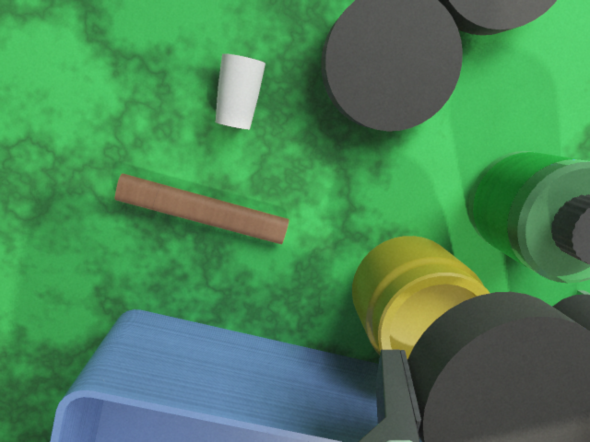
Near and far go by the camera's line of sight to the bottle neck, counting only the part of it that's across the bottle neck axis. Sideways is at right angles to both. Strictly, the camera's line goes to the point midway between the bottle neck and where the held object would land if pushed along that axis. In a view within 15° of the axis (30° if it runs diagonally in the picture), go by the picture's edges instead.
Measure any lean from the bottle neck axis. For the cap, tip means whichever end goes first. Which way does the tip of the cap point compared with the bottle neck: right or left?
Left
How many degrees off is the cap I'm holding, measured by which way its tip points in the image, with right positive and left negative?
-2°
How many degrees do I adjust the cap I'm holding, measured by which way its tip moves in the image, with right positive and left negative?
2°
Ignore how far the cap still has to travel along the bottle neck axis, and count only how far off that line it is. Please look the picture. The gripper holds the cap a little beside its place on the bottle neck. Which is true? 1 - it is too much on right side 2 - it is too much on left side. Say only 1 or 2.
1
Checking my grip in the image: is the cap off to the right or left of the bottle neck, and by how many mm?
Right, 3.6 mm
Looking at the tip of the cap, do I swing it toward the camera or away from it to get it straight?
Away
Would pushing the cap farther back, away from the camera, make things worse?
No
